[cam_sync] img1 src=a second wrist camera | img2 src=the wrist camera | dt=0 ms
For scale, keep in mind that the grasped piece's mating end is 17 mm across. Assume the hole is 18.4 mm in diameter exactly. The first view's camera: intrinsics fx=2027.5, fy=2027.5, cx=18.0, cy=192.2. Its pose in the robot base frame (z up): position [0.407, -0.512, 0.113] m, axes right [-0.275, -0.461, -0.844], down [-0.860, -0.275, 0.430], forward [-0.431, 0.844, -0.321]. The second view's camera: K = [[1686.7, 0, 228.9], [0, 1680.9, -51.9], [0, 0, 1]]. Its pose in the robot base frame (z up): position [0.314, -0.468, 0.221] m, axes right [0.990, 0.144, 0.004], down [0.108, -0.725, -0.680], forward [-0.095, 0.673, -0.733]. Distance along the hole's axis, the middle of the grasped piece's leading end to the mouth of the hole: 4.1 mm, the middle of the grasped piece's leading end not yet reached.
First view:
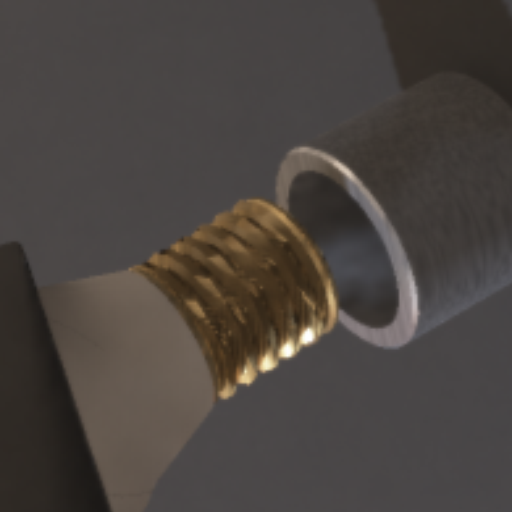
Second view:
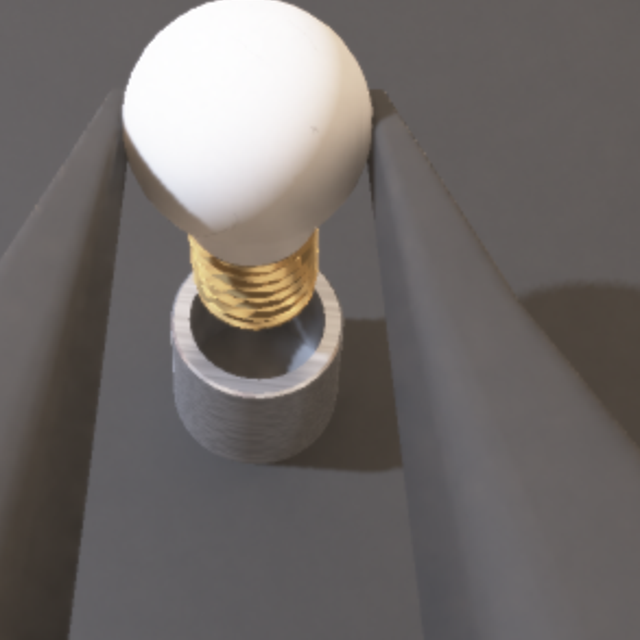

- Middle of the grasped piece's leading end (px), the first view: (291, 262)
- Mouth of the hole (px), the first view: (341, 250)
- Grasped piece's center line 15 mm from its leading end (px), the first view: (178, 333)
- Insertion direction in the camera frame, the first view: [0.84, -0.43, 0.32]
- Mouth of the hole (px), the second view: (257, 317)
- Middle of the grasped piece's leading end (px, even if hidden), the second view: (255, 277)
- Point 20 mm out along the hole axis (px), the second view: (260, 236)
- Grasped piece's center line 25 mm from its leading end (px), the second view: (250, 172)
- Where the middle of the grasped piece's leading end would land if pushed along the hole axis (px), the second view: (255, 293)
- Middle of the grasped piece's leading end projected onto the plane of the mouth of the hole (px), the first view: (322, 245)
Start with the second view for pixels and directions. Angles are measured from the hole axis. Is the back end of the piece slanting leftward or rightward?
It slants leftward.
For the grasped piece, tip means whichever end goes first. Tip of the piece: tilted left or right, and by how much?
Right by 2°
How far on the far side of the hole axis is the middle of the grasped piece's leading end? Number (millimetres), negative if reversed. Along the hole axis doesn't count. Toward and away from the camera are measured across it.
4
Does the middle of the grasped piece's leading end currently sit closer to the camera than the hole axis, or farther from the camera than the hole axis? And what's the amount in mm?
4 mm farther
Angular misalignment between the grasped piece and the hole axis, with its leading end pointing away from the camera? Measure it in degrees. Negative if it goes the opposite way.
1
